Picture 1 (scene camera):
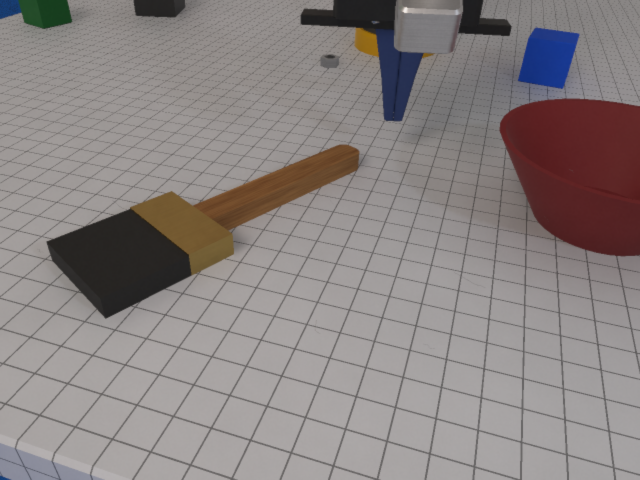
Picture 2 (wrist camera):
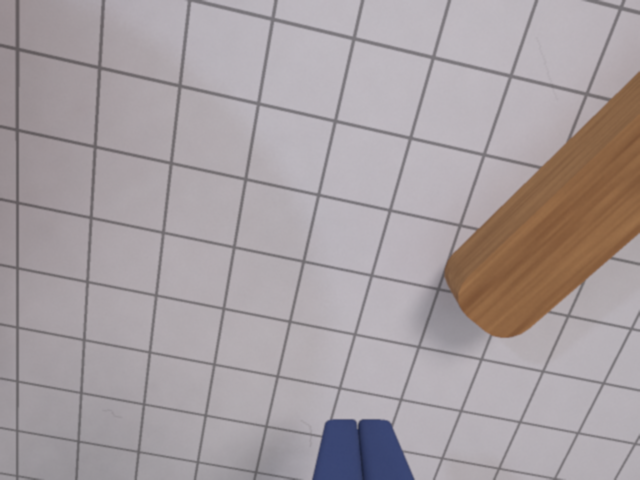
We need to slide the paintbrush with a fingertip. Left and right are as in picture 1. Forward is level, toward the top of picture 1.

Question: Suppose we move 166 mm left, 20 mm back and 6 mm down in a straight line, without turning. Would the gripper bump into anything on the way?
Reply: No.
